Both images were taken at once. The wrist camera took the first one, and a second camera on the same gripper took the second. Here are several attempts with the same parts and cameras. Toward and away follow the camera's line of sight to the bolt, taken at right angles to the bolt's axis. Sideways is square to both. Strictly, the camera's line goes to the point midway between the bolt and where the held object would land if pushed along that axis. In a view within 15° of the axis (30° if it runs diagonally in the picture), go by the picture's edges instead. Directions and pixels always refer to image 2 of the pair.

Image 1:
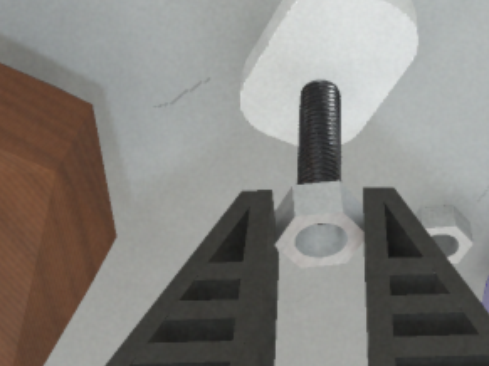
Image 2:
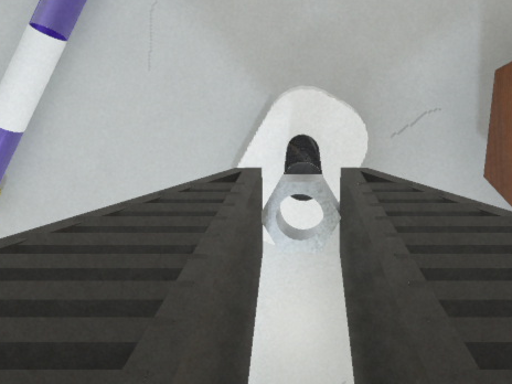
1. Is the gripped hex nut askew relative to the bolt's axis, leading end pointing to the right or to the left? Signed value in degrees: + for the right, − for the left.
5
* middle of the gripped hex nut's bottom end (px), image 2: [302, 207]
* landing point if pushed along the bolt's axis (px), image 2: [302, 203]
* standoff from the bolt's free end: 3 mm

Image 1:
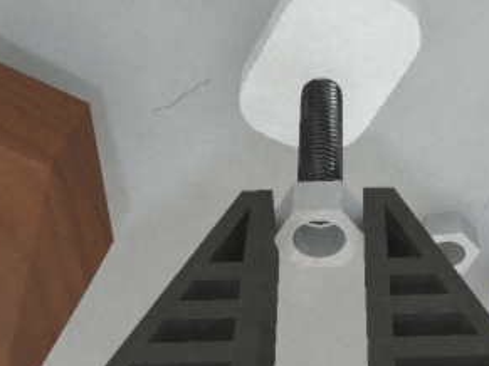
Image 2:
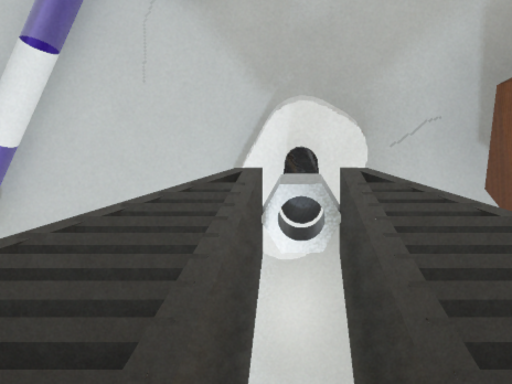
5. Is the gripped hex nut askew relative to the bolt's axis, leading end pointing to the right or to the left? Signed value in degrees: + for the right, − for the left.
0
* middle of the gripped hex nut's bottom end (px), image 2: [301, 206]
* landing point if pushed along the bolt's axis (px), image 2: [301, 205]
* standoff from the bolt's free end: 0 mm

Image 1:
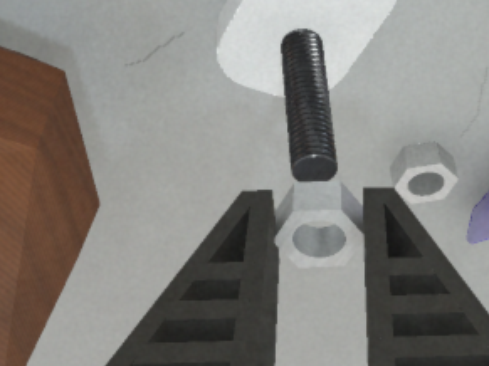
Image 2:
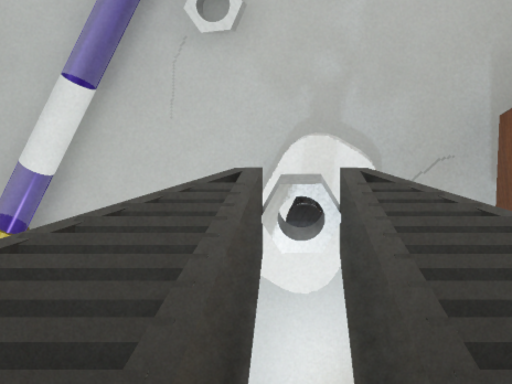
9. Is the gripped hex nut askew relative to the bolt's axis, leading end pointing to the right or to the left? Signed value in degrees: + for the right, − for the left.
-5
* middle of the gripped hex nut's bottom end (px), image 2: [301, 206]
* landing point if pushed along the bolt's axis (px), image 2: [303, 201]
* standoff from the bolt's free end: 5 mm

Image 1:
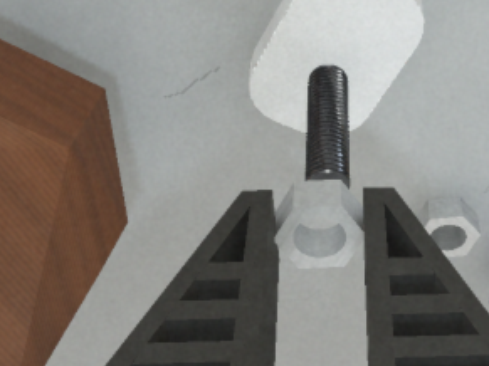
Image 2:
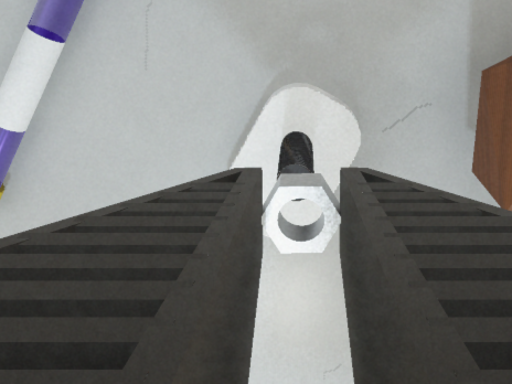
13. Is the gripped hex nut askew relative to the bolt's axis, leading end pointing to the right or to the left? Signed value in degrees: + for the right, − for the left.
1
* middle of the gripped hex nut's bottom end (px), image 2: [301, 204]
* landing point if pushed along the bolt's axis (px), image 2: [301, 192]
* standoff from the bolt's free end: 7 mm

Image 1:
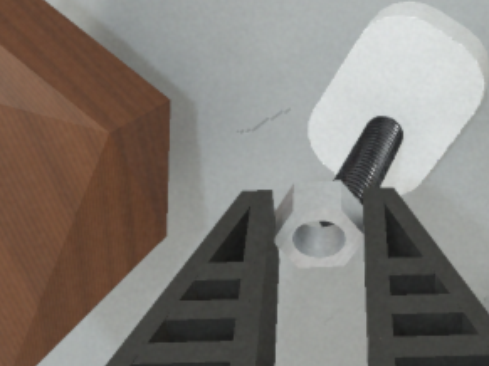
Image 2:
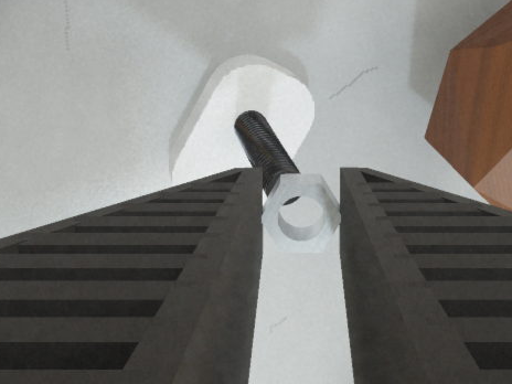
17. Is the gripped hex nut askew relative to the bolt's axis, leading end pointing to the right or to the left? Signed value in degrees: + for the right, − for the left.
10
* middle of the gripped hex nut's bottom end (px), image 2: [301, 206]
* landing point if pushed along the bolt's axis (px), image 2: [297, 199]
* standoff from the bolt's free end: 2 mm

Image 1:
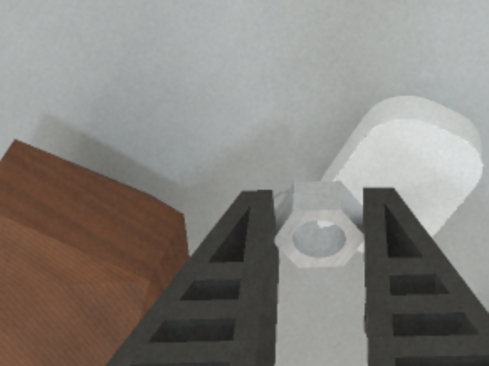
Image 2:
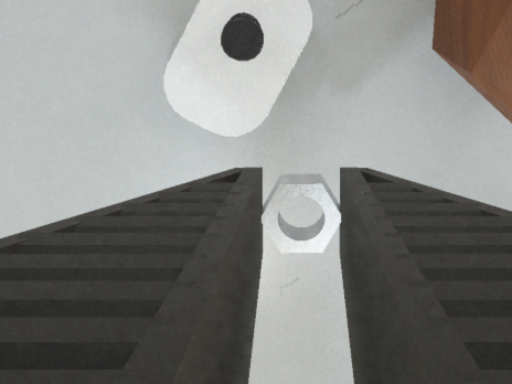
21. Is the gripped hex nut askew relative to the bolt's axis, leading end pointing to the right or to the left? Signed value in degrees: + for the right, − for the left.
5
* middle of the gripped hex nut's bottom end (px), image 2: [301, 206]
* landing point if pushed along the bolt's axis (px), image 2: [301, 204]
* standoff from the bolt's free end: 1 mm
